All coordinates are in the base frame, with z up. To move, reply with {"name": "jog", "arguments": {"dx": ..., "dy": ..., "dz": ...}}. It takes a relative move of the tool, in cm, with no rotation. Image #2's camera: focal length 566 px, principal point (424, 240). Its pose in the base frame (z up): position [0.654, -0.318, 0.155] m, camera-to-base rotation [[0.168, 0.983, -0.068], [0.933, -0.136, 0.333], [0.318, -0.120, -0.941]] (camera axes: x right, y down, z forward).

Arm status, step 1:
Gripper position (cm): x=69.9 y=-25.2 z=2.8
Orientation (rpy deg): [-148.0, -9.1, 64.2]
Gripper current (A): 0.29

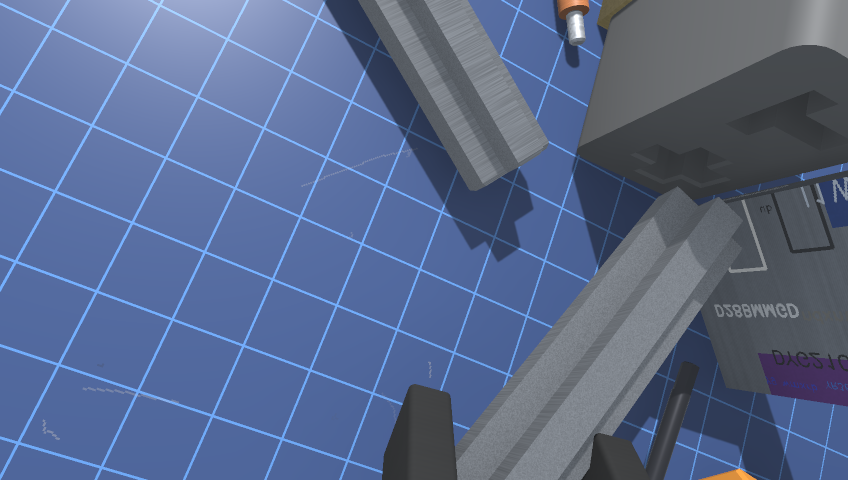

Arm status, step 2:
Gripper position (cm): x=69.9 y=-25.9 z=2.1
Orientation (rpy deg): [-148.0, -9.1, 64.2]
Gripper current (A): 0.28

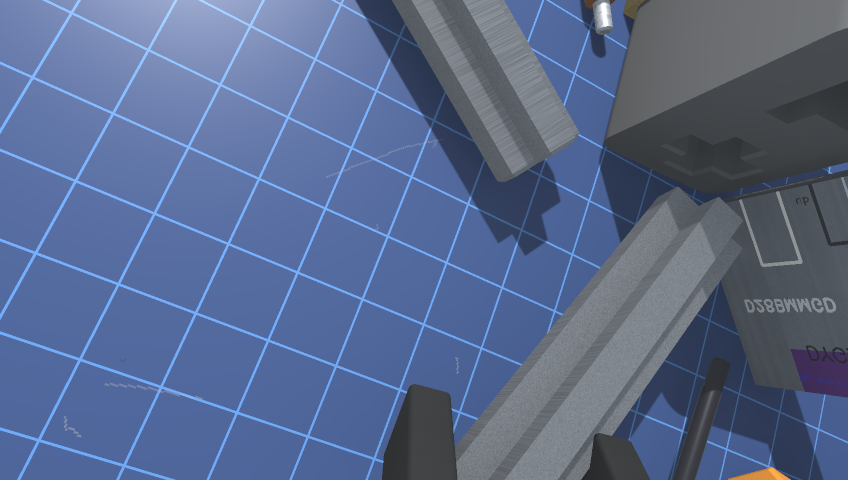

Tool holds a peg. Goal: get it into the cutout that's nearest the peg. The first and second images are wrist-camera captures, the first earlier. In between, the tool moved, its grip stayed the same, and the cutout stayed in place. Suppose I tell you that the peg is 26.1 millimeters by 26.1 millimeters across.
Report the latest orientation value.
[-148.0, -9.1, 64.2]
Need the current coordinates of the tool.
x=69.9 y=-25.9 z=2.1
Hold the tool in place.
{"name": "jog", "arguments": {"dx": 0.0, "dy": 0.0, "dz": 0.0}}
